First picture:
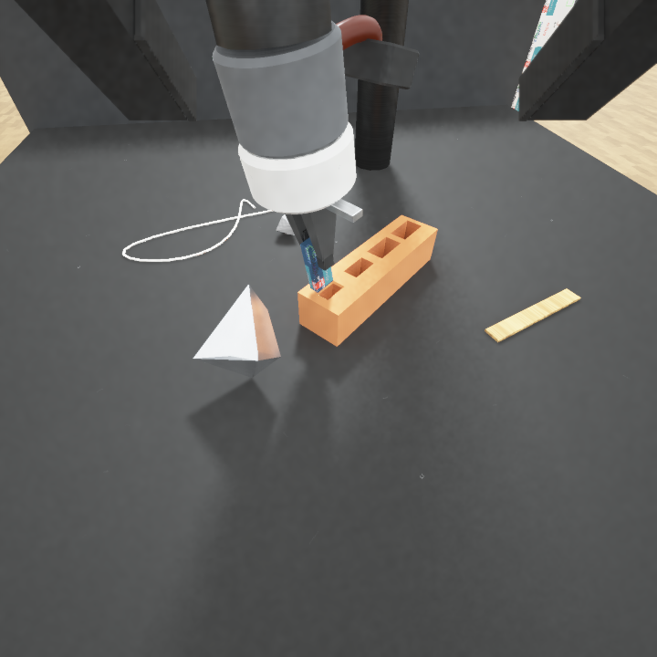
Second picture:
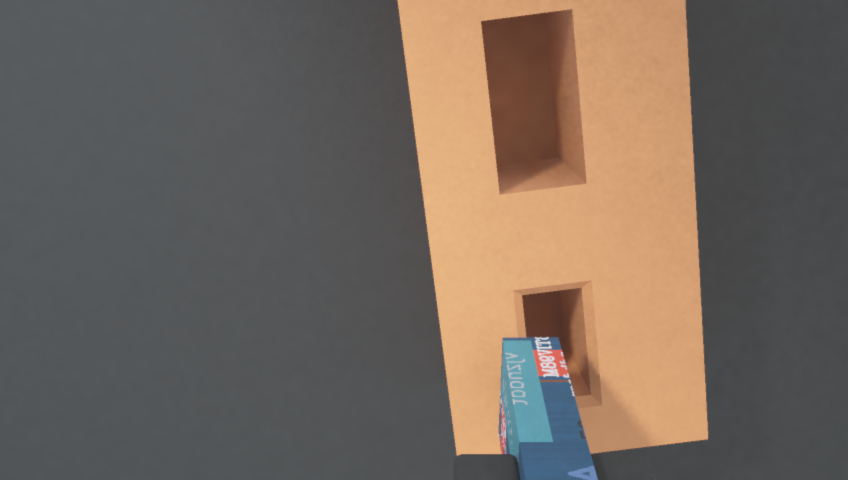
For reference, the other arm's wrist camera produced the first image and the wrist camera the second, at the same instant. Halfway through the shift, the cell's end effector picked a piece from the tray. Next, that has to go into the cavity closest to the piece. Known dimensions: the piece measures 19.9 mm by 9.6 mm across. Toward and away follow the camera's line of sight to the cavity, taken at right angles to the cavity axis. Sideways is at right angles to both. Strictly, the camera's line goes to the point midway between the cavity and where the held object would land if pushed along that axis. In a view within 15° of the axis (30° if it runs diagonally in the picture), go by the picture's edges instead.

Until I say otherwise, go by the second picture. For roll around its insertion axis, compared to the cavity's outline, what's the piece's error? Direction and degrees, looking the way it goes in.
Clockwise 7°
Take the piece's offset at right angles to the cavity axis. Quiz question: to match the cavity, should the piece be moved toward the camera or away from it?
Toward it
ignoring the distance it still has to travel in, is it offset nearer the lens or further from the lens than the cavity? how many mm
further from the lens, 2.2 mm
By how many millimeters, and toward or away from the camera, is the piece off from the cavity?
2.2 mm away from the camera.
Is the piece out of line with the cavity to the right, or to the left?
left
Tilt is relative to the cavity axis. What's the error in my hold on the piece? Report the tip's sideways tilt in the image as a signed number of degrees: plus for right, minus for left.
4°
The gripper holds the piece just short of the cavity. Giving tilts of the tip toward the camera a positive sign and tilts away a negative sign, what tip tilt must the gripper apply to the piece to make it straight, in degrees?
-9°
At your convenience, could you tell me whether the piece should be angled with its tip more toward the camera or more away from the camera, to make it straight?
Away
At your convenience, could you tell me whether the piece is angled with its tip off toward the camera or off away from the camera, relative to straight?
Toward
